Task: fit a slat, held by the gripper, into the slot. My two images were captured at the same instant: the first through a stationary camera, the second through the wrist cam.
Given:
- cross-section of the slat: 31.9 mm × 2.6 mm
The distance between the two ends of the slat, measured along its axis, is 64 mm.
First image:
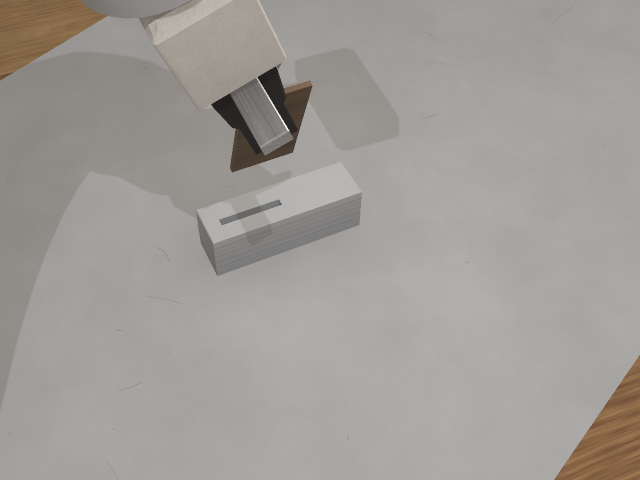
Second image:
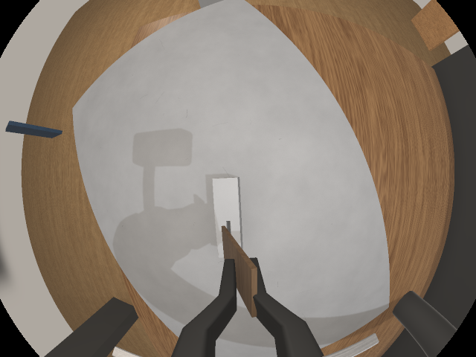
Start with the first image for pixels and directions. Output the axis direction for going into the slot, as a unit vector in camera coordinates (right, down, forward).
[-0.01, 0.64, 0.77]
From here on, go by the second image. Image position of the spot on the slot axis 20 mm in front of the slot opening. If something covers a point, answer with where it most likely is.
x=226, y=244
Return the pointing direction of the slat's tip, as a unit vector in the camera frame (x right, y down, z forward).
[-0.28, -0.02, 0.96]
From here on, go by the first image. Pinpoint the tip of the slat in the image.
x=261, y=160
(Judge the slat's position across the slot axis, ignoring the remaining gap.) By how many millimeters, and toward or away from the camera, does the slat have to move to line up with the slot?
1.5 mm toward the camera.
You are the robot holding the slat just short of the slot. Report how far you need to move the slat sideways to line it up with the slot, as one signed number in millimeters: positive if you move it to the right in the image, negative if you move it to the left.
-7.1 mm
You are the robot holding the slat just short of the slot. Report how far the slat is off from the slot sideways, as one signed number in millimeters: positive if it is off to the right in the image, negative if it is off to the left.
+7.1 mm
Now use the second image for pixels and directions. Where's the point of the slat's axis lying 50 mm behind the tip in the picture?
x=244, y=280
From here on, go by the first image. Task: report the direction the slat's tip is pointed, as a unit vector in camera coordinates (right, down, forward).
[-0.16, 0.35, 0.92]
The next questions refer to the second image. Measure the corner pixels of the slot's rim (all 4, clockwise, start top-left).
x=226, y=220, x=230, y=220, x=232, y=251, x=228, y=251
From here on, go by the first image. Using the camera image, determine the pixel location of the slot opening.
x=250, y=212
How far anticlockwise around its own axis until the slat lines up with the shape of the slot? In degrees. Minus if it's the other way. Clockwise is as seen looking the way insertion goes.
0
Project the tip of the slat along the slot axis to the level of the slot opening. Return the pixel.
x=264, y=209
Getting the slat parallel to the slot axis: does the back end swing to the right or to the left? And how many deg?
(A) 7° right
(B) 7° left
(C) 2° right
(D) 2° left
B
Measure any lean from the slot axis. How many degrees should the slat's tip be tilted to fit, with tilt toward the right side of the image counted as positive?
7°
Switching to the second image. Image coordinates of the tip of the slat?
x=224, y=244
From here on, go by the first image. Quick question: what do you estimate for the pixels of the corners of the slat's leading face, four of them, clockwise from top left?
x=229, y=168, x=290, y=148, x=292, y=152, x=231, y=172
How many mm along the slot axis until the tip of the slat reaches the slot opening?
35.4 mm
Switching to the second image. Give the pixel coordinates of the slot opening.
x=229, y=236
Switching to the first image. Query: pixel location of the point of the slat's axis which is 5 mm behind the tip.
x=262, y=155
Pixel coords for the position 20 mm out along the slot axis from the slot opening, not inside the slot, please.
x=248, y=185
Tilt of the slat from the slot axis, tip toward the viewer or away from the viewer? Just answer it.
Away
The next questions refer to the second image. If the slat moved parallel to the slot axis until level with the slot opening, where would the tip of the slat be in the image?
x=229, y=229
